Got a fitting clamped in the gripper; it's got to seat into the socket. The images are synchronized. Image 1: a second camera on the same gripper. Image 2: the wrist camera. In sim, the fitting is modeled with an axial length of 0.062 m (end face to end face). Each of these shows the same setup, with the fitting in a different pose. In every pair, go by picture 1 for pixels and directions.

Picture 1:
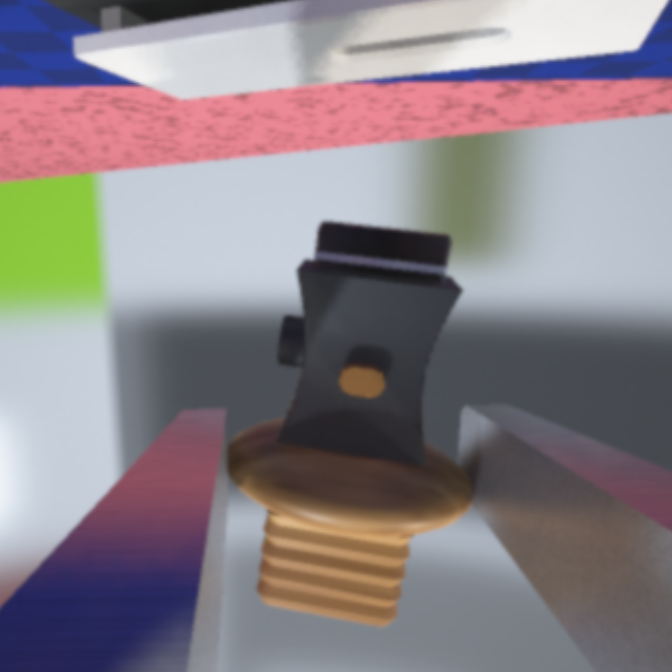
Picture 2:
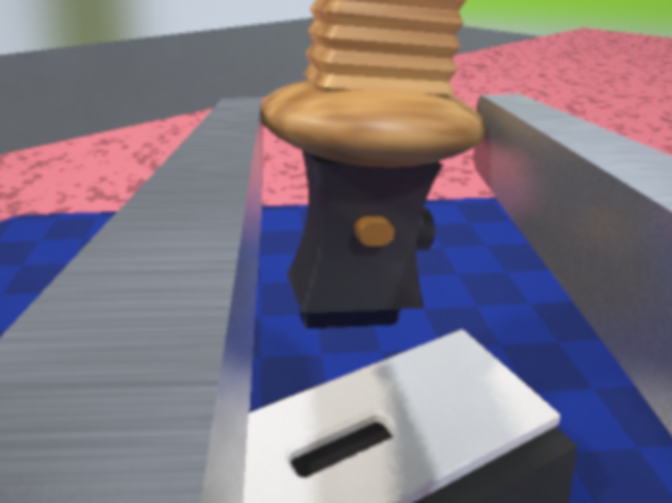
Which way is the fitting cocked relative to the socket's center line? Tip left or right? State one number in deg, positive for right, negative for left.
7
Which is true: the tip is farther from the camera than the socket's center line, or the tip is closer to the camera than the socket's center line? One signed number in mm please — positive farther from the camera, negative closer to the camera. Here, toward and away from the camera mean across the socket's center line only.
5
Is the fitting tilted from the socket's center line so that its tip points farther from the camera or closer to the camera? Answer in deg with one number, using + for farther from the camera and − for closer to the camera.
-4
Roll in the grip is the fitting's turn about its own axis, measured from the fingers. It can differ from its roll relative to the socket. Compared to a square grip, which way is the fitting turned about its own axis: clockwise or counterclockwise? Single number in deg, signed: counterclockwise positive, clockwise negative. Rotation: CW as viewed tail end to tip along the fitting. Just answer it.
11
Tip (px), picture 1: [384, 227]
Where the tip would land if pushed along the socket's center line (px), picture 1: [391, 58]
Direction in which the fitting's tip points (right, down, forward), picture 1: [0.10, -0.94, -0.34]

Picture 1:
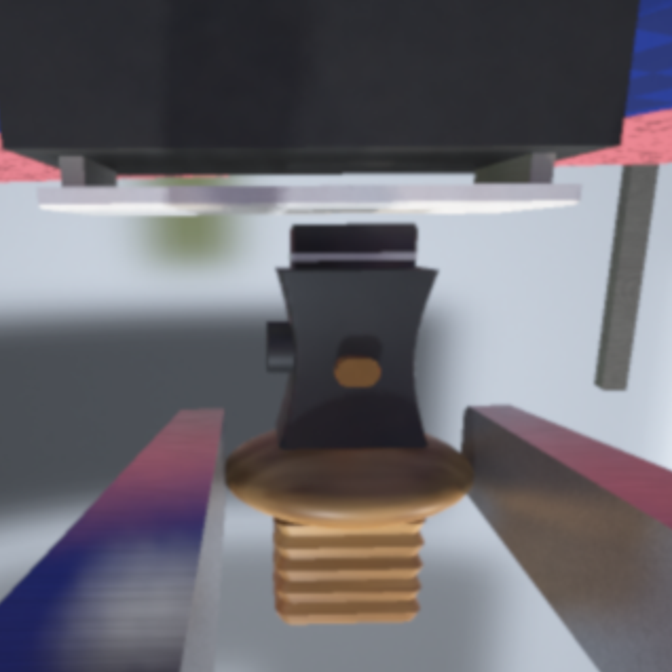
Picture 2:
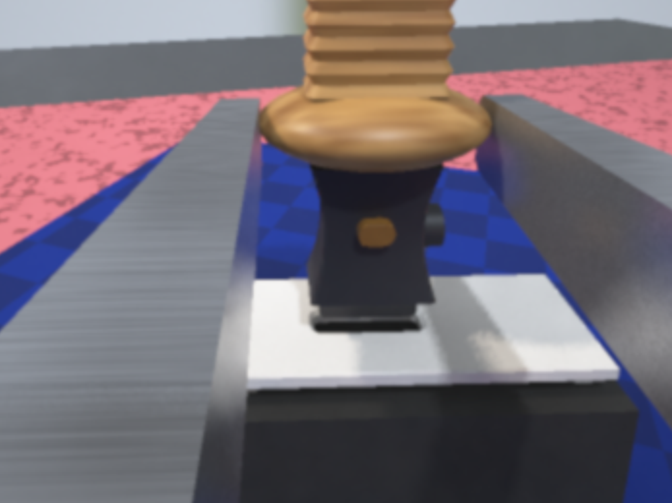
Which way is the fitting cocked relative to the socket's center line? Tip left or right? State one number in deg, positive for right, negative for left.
0
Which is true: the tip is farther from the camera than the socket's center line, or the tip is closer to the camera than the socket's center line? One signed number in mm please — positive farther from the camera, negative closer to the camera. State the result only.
0
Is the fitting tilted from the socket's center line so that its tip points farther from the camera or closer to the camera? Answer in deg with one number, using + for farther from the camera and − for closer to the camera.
0
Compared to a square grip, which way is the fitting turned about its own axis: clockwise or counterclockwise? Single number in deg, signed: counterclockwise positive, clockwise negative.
0
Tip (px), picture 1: [353, 223]
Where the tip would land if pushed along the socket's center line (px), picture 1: [353, 210]
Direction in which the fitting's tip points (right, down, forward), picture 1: [-0.01, -0.97, -0.25]
